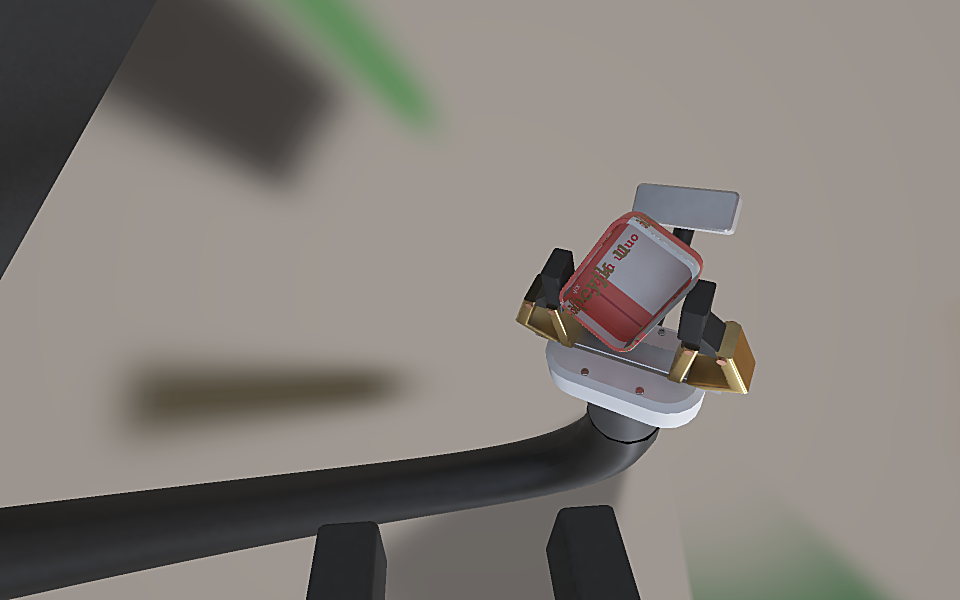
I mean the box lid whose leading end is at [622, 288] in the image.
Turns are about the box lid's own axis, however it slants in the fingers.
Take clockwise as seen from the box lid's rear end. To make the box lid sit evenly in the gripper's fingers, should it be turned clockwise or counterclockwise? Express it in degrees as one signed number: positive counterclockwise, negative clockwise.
-27.3
